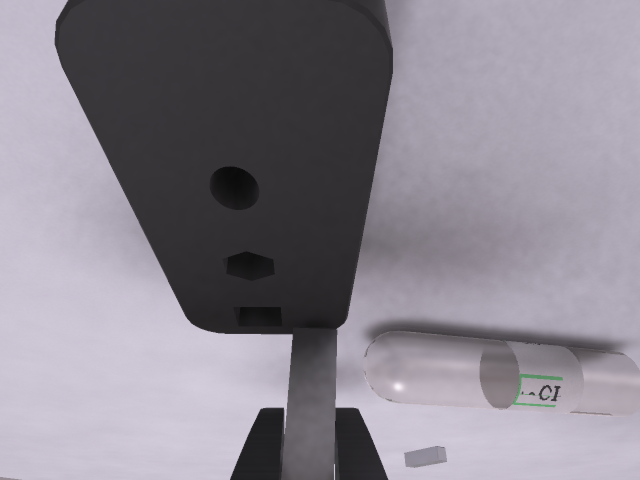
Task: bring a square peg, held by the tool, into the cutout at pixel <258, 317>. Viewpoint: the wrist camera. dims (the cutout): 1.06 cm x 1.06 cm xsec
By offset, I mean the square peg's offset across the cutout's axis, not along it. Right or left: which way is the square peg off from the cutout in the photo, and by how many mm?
Right, 13 mm
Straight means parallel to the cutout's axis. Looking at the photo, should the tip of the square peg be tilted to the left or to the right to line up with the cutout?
To the left.
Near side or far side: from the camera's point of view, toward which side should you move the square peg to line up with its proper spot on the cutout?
Near side
